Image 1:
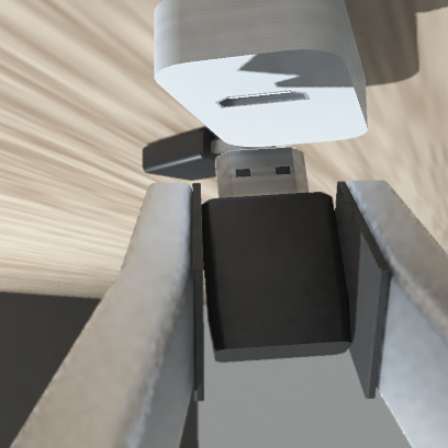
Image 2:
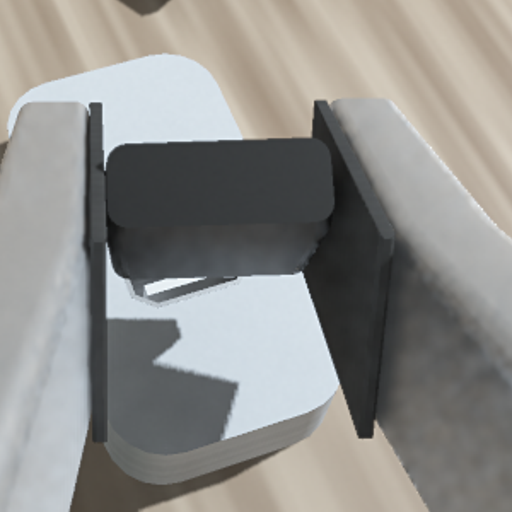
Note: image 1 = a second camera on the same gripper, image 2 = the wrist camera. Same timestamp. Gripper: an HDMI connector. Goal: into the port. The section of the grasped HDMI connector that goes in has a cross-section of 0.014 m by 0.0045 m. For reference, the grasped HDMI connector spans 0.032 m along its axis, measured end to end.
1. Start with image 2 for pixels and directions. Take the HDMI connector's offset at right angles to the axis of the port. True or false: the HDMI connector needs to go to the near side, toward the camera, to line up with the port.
False
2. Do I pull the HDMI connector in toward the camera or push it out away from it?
Push it out away from the camera, 3.1 mm.
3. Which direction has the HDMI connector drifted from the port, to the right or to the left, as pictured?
It has drifted to the right.
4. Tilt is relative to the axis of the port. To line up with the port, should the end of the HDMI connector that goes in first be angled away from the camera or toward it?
toward
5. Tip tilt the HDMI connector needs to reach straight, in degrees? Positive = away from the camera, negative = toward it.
-17°
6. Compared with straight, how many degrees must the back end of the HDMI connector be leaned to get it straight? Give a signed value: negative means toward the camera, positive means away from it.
+17°
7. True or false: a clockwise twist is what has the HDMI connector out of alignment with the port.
True
